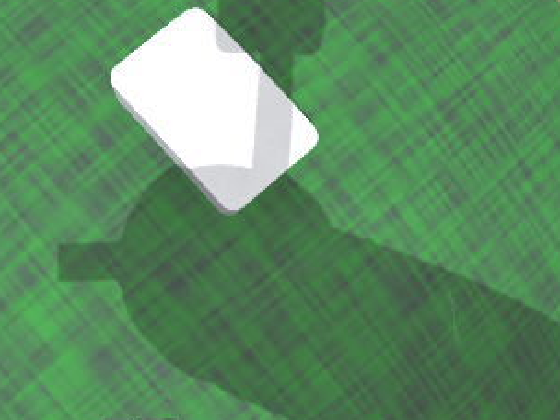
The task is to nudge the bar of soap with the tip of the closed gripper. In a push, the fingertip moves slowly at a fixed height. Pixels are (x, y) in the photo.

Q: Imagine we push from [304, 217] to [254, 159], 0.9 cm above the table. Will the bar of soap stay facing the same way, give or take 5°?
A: Yes
